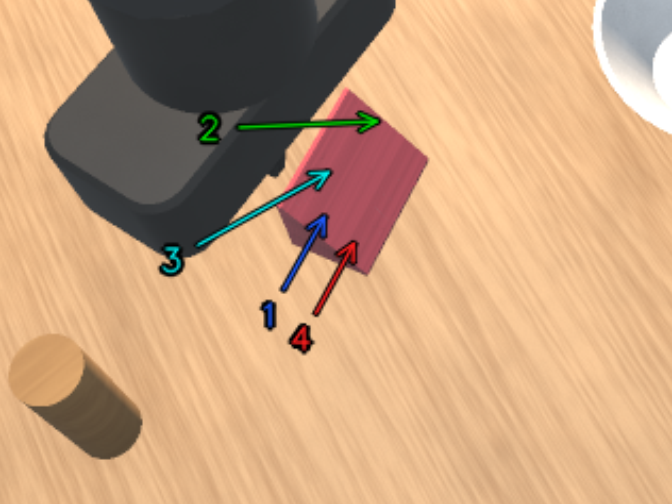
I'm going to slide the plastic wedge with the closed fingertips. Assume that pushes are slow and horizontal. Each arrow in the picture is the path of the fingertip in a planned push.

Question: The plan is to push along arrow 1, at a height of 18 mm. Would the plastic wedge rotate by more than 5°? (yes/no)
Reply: no
